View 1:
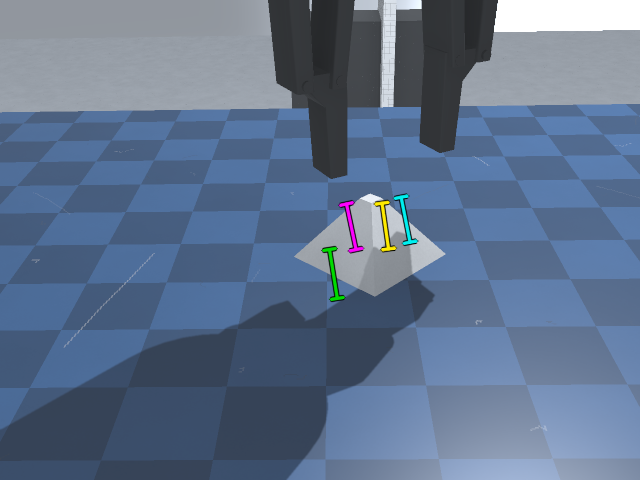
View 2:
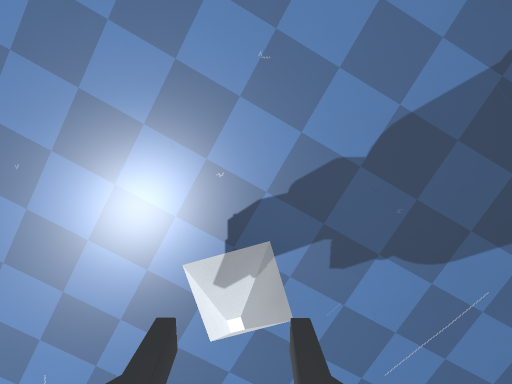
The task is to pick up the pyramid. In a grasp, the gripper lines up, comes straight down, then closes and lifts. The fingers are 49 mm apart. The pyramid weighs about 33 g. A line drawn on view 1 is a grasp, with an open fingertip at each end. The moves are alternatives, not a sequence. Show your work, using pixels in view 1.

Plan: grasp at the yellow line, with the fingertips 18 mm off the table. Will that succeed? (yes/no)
Open fingertips: (388, 248) and (382, 203)
Way in: clear.
The fingers overlap it by 14 mm from their tips.
They meet a corner or a slope.
That's too steep for friction to hold.
Answer: no

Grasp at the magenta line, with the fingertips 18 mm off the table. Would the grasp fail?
Open fingertips: (346, 203) and (356, 249)
Way in: clear.
The fingers overlap it by 14 mm from their tips.
They meet a corner or a slope.
That's too steep for friction to hold.
Answer: Yes
